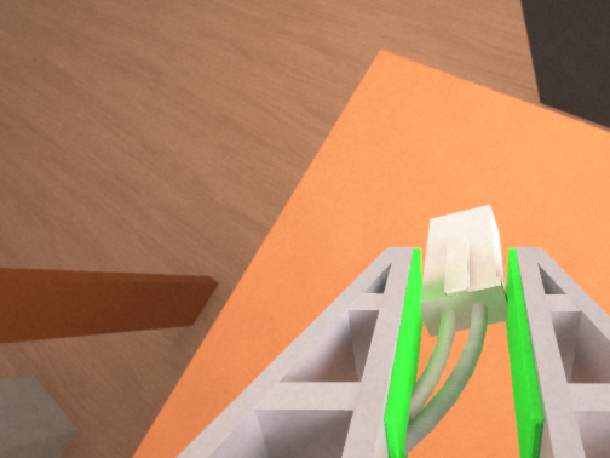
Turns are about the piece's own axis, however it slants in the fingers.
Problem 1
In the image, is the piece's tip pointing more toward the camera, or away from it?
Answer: away

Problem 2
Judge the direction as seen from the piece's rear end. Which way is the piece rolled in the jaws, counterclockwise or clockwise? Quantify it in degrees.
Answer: 17° counterclockwise

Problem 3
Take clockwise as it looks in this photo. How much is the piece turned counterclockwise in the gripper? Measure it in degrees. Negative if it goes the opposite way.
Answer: 17
